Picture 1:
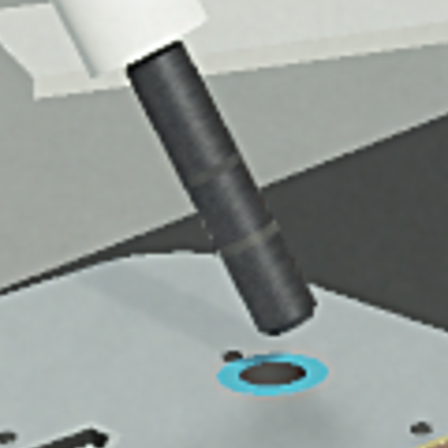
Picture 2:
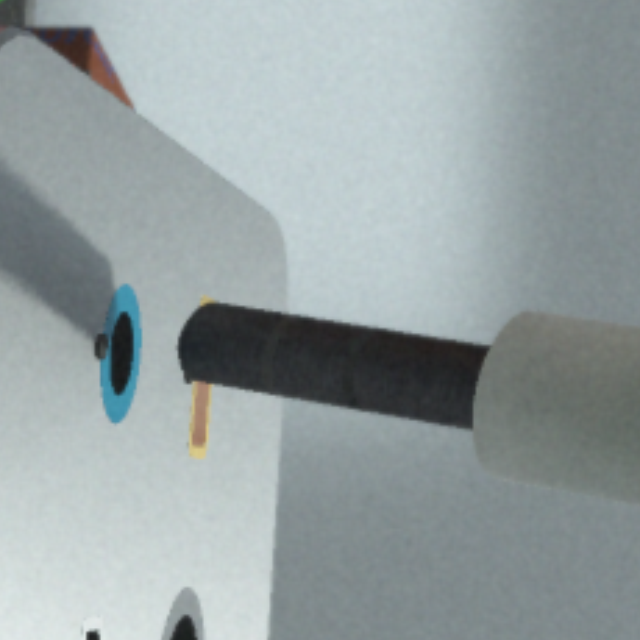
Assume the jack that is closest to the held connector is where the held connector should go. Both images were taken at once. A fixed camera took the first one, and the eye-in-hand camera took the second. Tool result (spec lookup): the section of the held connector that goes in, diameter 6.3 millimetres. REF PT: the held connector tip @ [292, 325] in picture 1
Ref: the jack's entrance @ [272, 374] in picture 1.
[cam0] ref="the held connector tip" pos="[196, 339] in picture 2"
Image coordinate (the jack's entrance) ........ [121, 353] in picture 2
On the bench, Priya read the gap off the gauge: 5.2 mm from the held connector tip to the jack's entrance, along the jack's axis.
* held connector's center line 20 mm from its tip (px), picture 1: [197, 141]
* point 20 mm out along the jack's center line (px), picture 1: [262, 178]
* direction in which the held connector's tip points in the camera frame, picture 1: [0.46, 0.88, 0.10]
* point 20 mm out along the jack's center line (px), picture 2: [378, 345]
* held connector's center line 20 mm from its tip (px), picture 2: [405, 375]
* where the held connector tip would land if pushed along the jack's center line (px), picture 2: [129, 341]
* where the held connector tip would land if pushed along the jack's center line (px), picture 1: [295, 376]
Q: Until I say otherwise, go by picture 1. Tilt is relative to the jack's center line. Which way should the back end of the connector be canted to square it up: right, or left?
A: It should be canted right.
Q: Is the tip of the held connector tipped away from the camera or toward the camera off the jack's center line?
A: toward
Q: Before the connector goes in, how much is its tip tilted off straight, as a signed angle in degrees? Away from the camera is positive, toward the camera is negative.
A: -12°
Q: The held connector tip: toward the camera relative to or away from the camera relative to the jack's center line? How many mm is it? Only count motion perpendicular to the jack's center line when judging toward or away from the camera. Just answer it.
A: 0.9 mm toward
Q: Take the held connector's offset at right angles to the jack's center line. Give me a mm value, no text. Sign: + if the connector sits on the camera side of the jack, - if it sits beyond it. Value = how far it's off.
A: 0.9
